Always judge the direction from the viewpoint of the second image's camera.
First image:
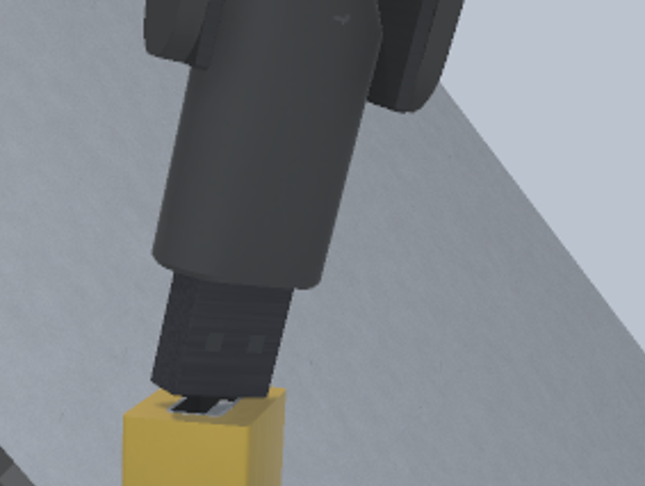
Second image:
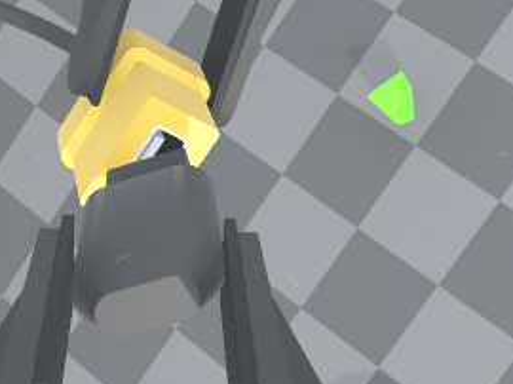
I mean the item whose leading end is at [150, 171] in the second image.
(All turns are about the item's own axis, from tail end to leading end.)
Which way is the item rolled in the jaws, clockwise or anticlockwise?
anticlockwise
